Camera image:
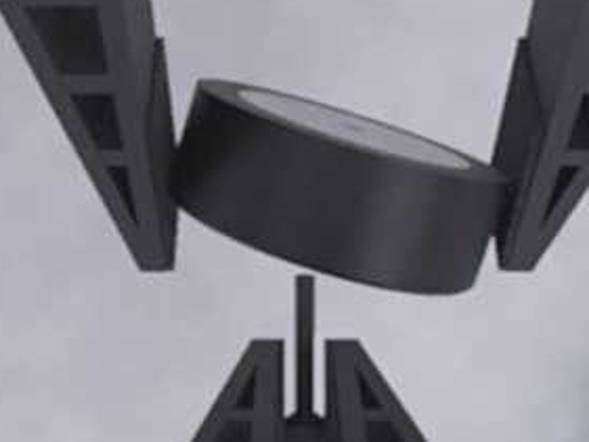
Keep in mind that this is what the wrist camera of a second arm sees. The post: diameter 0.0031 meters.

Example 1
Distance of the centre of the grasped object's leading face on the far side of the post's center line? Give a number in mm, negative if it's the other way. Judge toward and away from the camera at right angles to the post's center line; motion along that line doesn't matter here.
-2.5
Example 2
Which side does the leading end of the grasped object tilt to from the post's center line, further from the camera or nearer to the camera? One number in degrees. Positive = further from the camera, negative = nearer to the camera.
+0.3
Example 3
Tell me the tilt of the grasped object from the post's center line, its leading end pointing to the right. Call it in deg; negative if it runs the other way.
-17.2
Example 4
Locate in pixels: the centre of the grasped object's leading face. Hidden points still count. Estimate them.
(319, 235)
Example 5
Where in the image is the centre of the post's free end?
(304, 276)
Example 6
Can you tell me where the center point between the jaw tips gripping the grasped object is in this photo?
(334, 226)
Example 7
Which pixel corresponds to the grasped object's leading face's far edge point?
(319, 205)
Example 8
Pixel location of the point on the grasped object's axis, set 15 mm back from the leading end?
(350, 139)
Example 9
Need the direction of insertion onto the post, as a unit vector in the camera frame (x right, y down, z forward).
[0.00, 0.98, 0.18]
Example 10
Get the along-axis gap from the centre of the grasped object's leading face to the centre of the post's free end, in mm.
6.9 mm
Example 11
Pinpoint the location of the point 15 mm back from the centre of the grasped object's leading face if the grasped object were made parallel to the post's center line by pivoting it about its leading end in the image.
(320, 134)
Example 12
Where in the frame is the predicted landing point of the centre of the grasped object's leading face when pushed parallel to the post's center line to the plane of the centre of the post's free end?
(319, 280)
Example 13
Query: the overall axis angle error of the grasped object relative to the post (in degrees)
17.2°
